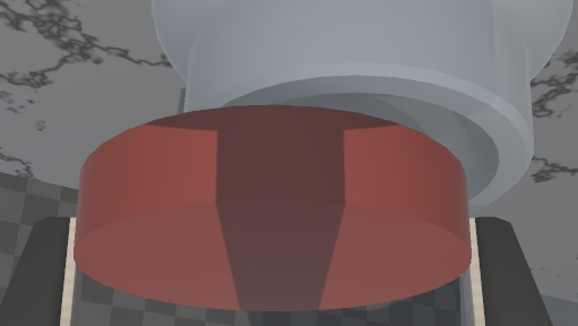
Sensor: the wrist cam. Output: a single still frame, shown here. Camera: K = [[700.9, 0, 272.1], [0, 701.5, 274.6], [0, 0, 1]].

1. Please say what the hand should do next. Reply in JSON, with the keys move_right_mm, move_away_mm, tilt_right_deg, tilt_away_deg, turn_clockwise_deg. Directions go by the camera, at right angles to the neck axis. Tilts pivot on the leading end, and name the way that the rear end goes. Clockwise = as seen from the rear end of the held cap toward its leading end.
{"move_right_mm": 11.5, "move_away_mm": -4.7, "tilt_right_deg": -3, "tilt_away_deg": -3, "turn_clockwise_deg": 0}
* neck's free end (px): (351, 171)
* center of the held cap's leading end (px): (272, 196)
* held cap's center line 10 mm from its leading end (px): (272, 260)
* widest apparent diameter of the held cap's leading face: 386 px
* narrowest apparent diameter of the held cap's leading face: 148 px
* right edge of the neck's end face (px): (518, 178)
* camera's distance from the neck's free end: 10.4 cm
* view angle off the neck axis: 63°
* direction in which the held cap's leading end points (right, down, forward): [0.01, -0.97, 0.26]
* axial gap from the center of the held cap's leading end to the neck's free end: 2.3 mm
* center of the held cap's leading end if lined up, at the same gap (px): (351, 186)
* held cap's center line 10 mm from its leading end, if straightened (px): (268, 258)
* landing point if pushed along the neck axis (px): (273, 183)
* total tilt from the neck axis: 4°
